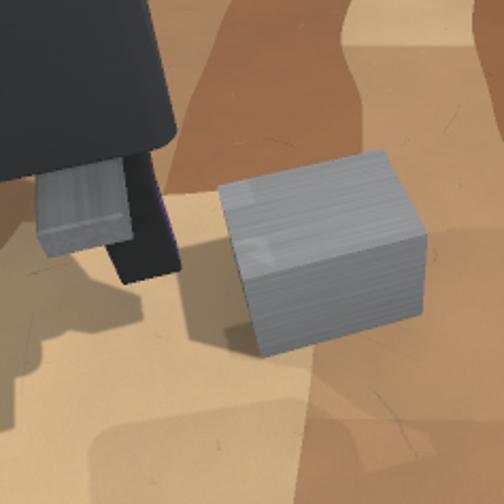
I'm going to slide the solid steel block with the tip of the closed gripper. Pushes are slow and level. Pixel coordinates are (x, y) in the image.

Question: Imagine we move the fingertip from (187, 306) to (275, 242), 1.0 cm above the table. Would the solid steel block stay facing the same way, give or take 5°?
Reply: No.
